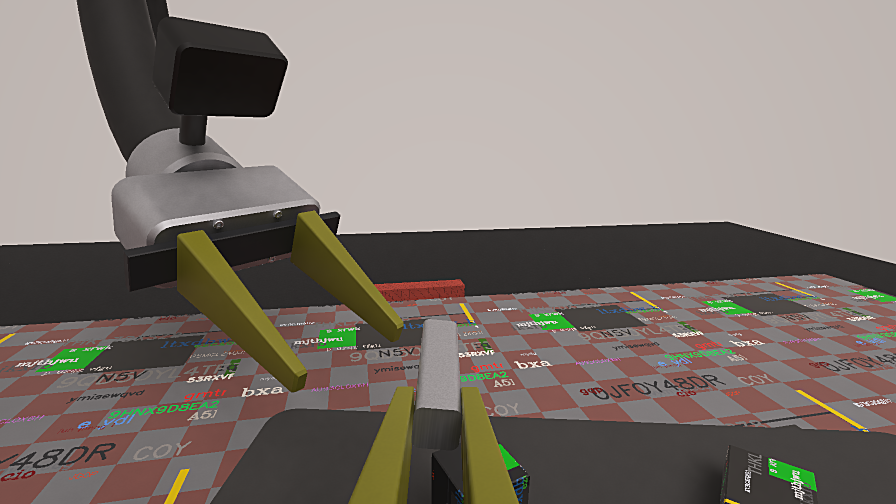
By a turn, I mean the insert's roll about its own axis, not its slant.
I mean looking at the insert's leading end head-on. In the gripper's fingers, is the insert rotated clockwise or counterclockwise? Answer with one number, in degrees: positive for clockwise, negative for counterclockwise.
-5

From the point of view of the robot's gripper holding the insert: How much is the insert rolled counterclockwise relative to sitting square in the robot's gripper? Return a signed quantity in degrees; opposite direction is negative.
-5

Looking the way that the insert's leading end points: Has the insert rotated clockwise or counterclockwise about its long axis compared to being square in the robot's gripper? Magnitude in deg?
Clockwise, 5 deg
